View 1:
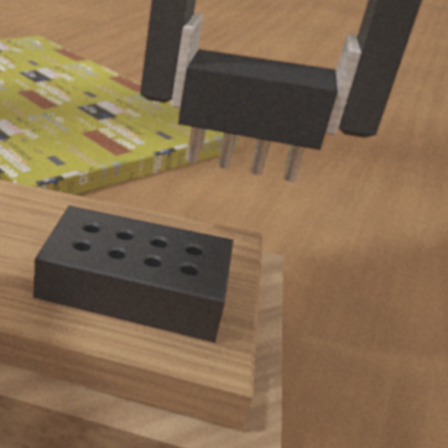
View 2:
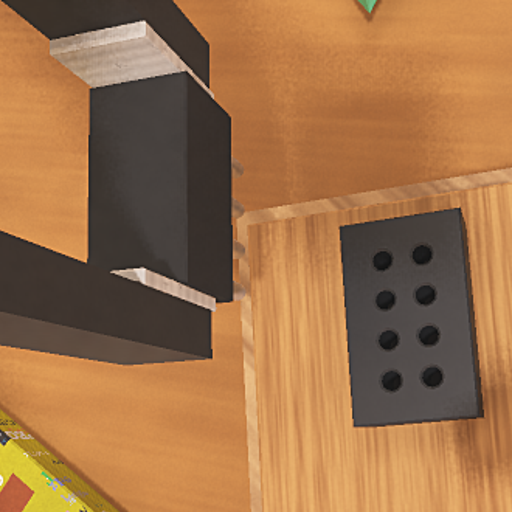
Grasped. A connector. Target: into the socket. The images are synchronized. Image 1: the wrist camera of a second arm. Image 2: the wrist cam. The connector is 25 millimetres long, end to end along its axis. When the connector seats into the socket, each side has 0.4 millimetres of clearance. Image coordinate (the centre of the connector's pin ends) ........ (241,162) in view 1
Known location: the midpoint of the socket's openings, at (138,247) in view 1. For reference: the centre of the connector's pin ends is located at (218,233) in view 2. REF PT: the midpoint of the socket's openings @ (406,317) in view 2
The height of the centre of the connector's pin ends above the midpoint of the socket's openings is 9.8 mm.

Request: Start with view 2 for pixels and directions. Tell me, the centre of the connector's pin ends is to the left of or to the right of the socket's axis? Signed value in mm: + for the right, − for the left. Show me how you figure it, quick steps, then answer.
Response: Leading end at (218,233), socket at (406,317)
Gap along the axis ≈ 9.8 mm
Pushed straight in, it lands at (242,248)
Its miss has a component of 165.1 px to the left
Scale that way ≈ 4.74 px/mm
Offset = 165.1 / 4.74 = 34.8 mm
Final answer: -34.8
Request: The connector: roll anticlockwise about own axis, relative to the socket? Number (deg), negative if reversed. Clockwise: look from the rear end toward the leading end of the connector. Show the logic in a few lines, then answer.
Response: Across its leading end, its midline runs from (217,167) to (218,300)
Matched to the socket, that would run from (215,167) to (221,300)
So it's rolled about 2° clockwise
Final answer: -2
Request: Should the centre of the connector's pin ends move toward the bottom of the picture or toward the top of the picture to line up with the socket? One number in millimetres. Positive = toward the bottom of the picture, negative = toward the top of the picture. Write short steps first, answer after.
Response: Leading end at (218,233), socket at (406,317)
Gap along the axis ≈ 9.8 mm
Pushed straight in, it lands at (242,248)
Its miss has a component of 77.8 px toward the top of the picture
Scale that way ≈ 4.88 px/mm
Offset = 77.8 / 4.88 = 15.9 mm
Final answer: +15.9
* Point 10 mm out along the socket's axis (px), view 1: (143,208)
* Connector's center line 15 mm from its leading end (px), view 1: (253,106)
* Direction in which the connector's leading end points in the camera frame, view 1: [-0.06, 0.86, 0.51]
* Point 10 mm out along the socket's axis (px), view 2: (394,306)
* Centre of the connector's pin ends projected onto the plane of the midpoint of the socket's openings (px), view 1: (233,196)
